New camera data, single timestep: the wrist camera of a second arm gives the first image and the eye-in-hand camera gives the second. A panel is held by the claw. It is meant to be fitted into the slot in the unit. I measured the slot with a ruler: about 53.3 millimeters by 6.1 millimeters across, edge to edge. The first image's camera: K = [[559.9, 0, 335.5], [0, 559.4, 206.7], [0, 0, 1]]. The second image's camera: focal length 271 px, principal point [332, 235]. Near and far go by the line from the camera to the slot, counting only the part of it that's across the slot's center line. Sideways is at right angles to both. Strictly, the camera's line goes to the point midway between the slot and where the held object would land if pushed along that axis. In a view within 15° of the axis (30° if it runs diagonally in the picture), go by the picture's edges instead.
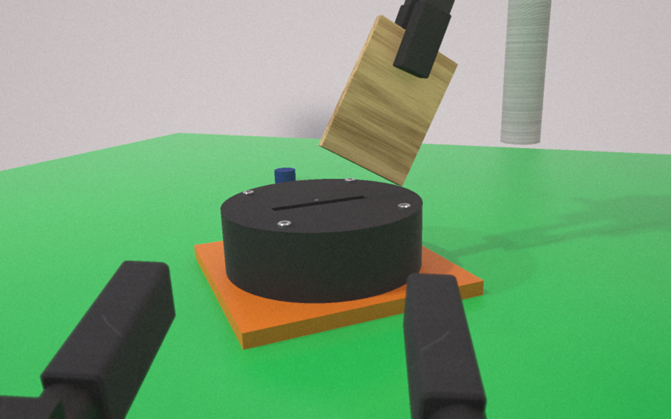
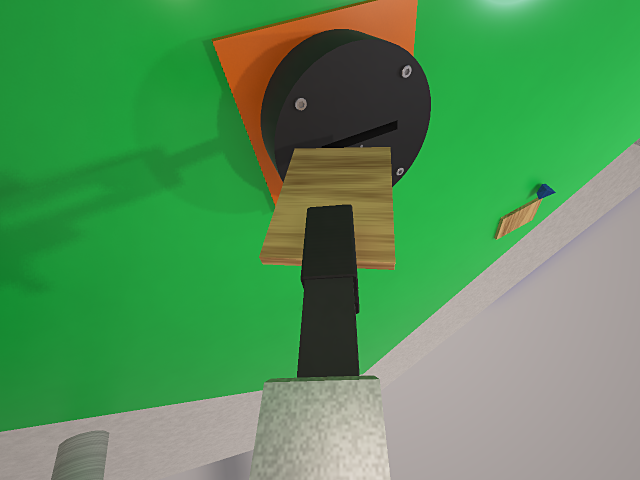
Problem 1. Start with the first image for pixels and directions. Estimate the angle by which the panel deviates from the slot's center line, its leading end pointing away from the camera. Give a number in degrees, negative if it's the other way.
-16
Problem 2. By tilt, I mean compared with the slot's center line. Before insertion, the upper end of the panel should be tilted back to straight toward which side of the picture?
Left
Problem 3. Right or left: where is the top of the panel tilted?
right
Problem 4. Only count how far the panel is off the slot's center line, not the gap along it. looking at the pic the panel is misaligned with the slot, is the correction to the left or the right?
to the left
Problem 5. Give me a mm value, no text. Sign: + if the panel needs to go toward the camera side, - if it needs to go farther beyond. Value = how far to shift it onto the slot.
2
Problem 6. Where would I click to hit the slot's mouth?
[320, 202]
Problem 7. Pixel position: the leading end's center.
[361, 166]
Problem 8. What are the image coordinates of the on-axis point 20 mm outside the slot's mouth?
[319, 166]
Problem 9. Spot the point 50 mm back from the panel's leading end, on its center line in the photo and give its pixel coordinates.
[400, 80]
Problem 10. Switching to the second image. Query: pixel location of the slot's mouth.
[360, 137]
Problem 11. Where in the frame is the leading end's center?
[341, 151]
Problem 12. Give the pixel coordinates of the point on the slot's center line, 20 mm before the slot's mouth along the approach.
[376, 151]
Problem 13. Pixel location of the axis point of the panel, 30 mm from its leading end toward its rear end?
[336, 188]
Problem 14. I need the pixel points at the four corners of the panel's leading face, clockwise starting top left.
[294, 148], [390, 146], [389, 154], [296, 156]
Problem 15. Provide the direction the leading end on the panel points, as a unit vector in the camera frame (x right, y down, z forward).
[0.11, -0.78, 0.62]
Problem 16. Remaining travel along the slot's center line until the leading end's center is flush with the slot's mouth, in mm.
19 mm
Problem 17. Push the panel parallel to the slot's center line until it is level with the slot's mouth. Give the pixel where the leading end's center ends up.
[328, 137]
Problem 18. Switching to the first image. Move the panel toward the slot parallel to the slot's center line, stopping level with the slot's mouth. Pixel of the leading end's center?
[361, 200]
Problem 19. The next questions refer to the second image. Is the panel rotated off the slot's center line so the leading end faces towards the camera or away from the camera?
away
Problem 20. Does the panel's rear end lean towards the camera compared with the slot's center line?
yes
